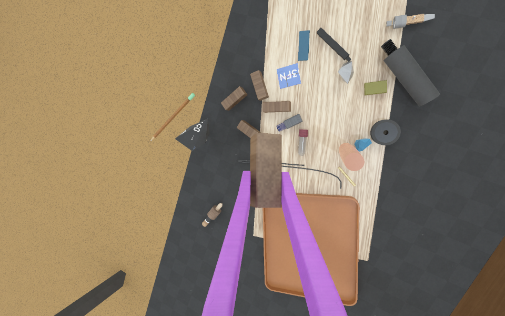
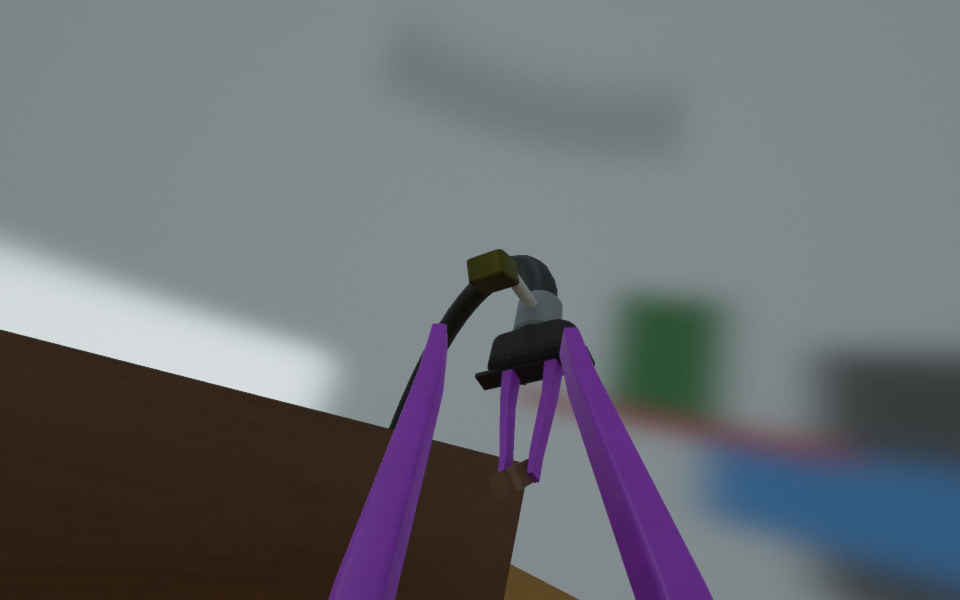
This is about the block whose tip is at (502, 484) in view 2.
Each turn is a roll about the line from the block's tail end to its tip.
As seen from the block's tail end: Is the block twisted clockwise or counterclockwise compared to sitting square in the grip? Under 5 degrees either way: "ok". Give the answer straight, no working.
Clockwise

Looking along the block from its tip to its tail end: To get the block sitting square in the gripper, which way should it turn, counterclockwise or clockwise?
Clockwise
